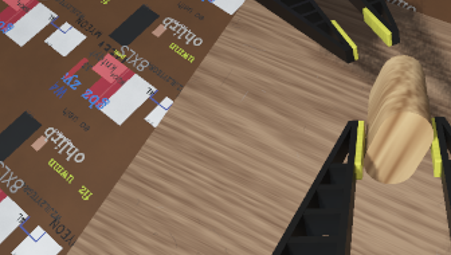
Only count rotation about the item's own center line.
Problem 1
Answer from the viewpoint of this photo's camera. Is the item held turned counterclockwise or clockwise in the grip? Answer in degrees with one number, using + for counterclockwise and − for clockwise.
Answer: -28
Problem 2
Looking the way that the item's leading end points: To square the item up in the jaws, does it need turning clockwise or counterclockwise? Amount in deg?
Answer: 28 degrees counterclockwise
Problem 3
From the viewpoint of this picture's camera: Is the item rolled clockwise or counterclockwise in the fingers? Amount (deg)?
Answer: 28 degrees clockwise
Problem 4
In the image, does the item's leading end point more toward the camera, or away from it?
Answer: Away
